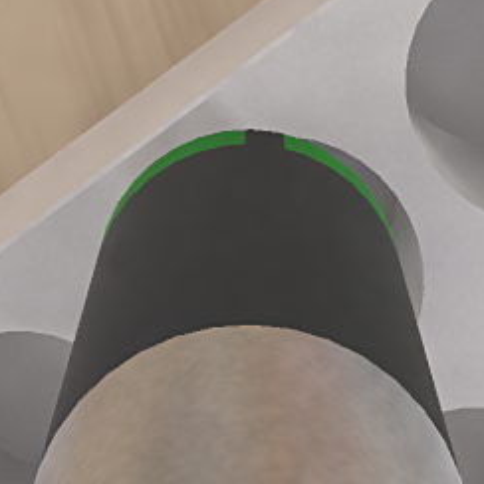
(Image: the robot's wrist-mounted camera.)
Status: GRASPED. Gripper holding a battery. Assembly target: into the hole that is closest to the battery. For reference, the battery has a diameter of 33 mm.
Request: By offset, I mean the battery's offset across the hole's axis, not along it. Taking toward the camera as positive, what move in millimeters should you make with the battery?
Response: -4.8 mm
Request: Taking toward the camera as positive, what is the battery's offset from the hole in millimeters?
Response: 4.8 mm
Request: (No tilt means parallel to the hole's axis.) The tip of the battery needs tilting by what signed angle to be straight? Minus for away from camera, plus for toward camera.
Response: -2°
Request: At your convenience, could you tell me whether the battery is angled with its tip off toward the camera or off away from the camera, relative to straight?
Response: Toward
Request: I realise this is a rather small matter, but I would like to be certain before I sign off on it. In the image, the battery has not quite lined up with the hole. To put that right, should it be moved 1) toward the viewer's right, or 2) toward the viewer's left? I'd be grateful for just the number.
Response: 1
